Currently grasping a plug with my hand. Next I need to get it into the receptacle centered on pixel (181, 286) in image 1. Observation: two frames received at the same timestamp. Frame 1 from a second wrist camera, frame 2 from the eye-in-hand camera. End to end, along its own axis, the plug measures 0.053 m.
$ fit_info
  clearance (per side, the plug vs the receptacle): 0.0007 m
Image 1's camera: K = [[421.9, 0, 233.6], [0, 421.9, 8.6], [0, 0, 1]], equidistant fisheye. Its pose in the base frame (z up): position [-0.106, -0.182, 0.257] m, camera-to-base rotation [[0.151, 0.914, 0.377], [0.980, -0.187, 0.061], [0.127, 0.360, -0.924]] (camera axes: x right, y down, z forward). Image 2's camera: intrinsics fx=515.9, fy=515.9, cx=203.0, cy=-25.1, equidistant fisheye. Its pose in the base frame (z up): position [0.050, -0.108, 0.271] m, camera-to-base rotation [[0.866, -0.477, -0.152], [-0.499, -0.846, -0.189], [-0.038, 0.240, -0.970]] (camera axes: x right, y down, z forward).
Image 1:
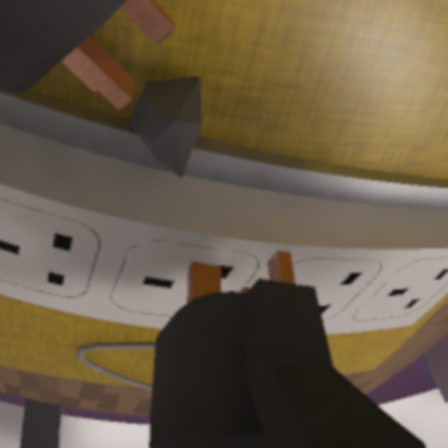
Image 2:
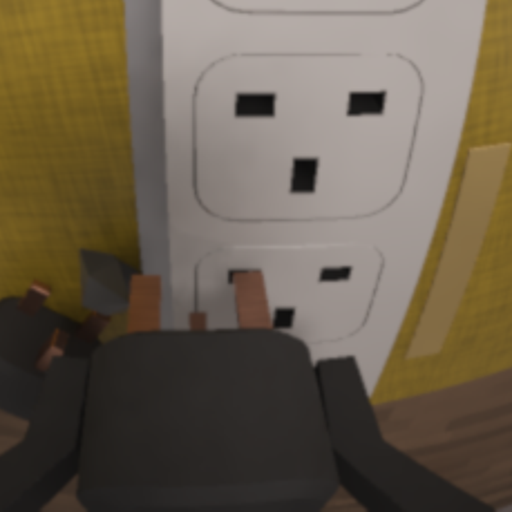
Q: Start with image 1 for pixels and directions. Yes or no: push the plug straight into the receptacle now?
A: No. Swing the plug's rear end 5 degrees to the right and 3 degrees nearer to the camera, pivoting on its tip. Move the plug 15 mm to the left and 18 mm further from the camera. Then guide it straight in.
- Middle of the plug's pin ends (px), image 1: (230, 270)
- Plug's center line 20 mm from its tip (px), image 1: (232, 333)
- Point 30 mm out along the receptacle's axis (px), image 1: (187, 370)
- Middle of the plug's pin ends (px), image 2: (197, 302)
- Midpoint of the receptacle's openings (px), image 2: (286, 300)
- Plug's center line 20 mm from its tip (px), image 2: (201, 374)
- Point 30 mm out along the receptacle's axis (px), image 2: (297, 399)
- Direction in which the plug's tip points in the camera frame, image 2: [-0.04, -0.30, 0.95]
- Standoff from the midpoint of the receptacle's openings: 7 mm
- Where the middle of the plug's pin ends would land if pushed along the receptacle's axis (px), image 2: (198, 282)
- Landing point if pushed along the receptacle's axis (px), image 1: (227, 252)
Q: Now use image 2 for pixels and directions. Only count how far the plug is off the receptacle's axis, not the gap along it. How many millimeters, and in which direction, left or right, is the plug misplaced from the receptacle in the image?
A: 21 mm, left
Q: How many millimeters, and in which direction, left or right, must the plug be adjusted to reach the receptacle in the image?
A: 21 mm, right
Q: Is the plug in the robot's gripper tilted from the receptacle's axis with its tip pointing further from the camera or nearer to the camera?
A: Nearer
